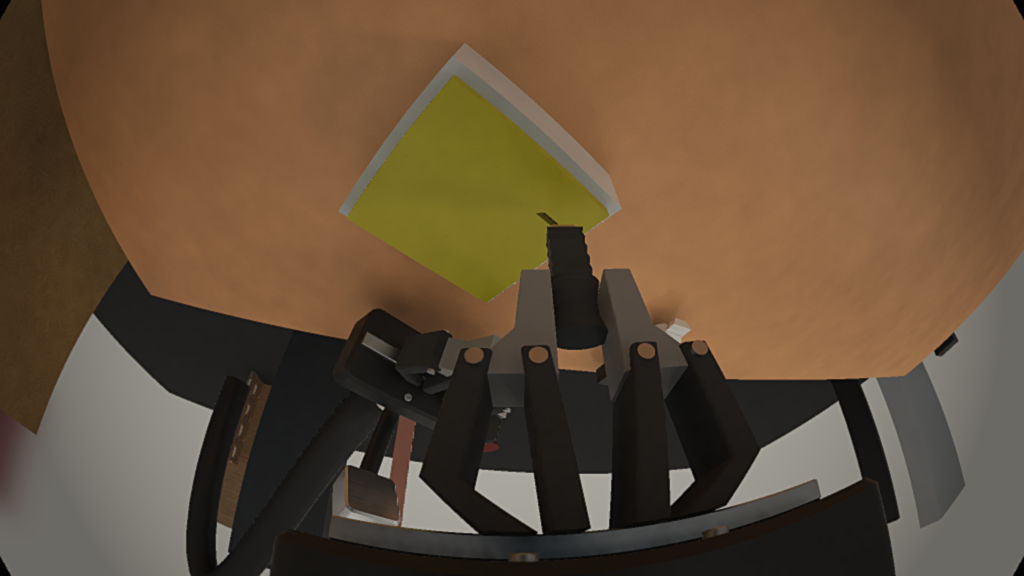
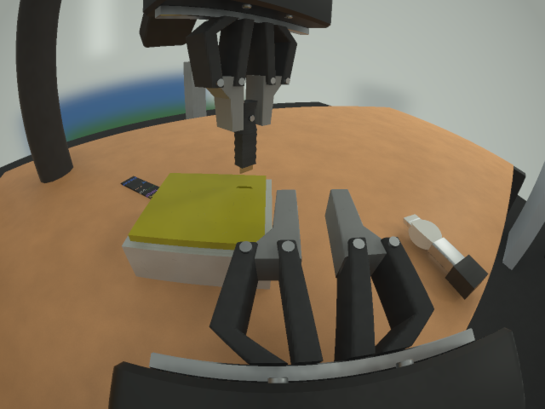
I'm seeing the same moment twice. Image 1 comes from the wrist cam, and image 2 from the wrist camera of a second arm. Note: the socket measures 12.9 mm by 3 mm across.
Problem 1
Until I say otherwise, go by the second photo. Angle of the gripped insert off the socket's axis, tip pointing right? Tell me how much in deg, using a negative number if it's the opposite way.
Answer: 0

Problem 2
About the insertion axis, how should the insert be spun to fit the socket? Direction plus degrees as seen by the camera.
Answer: CW 45°

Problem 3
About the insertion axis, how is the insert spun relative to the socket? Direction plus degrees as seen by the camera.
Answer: CCW 45°

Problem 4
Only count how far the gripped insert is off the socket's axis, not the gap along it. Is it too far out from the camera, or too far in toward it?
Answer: Too far out from the camera, 6 mm.

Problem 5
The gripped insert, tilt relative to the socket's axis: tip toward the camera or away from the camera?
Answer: toward

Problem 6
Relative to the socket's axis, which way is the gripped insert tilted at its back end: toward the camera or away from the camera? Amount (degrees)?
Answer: 2° away
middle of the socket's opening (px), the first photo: [549, 220]
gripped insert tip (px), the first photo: [562, 227]
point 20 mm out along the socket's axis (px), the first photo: [551, 252]
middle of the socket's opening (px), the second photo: [244, 187]
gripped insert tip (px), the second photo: [245, 171]
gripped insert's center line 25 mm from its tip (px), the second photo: [245, 139]
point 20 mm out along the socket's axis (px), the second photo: [244, 163]
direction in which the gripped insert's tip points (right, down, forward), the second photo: [-0.05, 0.84, 0.54]
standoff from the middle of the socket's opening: 10 mm
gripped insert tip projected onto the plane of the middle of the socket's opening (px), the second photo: [245, 183]
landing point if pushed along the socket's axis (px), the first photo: [560, 211]
